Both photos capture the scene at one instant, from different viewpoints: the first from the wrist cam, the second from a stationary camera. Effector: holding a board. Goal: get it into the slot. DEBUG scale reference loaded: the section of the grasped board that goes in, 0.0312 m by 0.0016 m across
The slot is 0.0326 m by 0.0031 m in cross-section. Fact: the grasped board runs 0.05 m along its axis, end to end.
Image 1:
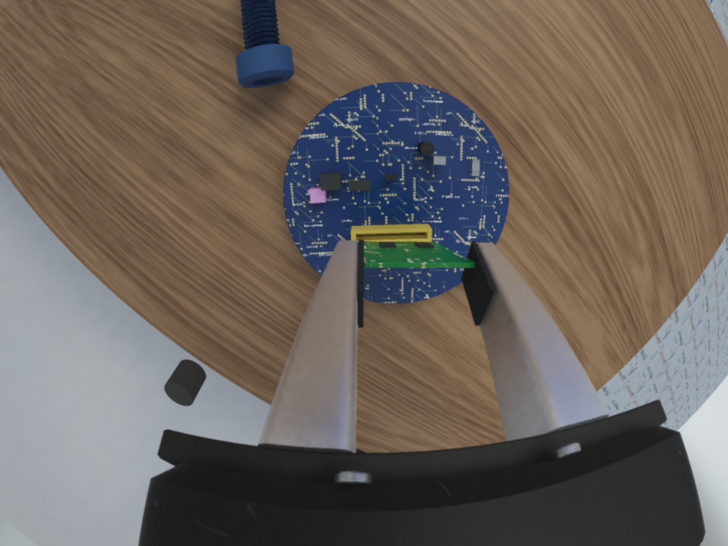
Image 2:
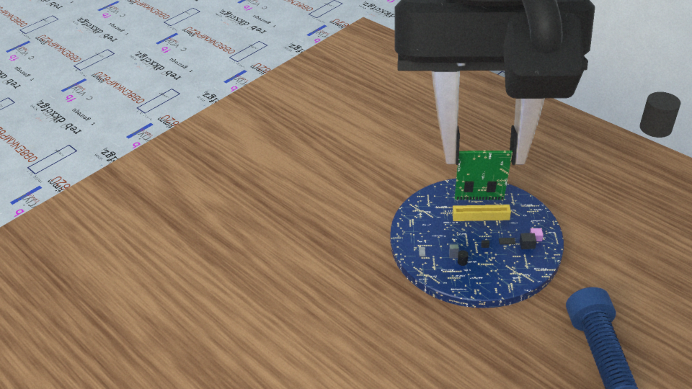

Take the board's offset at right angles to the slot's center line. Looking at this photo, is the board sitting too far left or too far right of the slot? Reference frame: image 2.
It's sitting too far left.
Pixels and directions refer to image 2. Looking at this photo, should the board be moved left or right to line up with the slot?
It should be moved right.
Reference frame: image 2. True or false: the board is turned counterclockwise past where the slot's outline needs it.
False
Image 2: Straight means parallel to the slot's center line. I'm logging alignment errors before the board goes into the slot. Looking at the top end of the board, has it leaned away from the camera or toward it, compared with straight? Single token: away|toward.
toward
